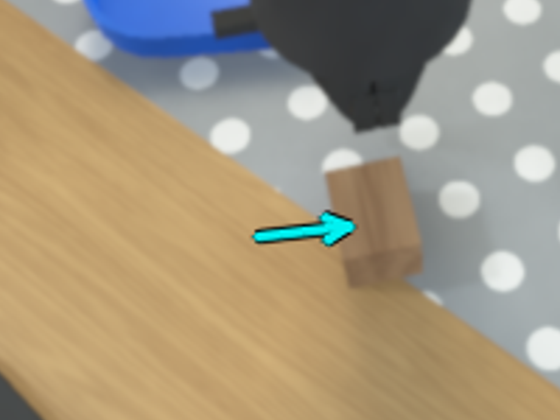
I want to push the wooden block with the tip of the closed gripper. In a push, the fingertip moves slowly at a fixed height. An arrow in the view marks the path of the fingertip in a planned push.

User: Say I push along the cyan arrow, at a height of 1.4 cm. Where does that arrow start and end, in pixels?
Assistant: From (258, 236) to (348, 226)

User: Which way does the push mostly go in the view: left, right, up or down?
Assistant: right

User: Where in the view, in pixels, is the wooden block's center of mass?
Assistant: (374, 223)

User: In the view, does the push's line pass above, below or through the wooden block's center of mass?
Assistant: Through it

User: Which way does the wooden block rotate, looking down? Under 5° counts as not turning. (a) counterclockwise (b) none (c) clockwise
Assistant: b
